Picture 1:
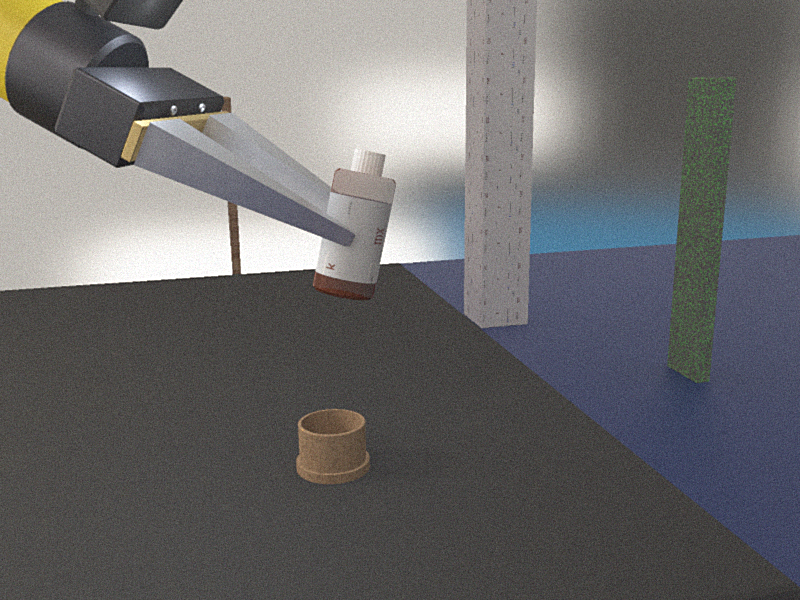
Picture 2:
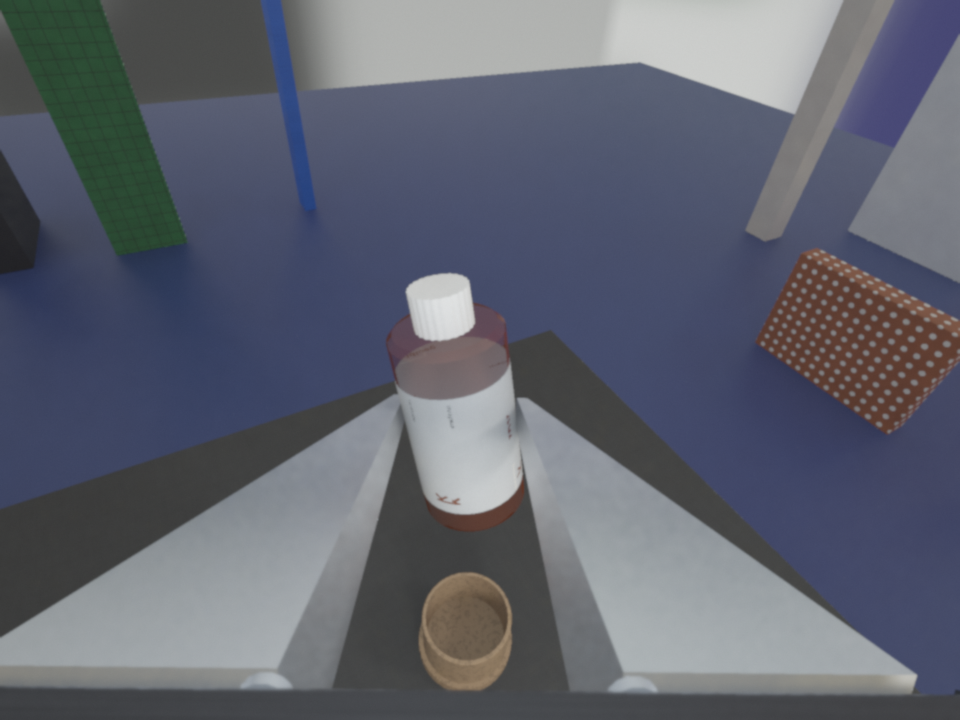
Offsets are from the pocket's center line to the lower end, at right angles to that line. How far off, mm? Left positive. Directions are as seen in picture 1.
-8.5 mm
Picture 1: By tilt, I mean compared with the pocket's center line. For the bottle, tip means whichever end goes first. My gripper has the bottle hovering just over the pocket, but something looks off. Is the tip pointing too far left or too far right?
Too far left.
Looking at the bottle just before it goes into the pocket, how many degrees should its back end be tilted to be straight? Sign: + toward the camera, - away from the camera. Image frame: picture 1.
+6°
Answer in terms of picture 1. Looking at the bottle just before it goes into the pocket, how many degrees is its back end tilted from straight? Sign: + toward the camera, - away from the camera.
-6°
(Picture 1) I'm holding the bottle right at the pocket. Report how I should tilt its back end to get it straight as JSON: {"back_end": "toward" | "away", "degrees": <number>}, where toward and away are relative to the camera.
{"back_end": "toward", "degrees": 6}
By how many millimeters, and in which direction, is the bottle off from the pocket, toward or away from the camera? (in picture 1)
3.2 mm toward the camera
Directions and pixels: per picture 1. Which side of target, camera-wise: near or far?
Near.
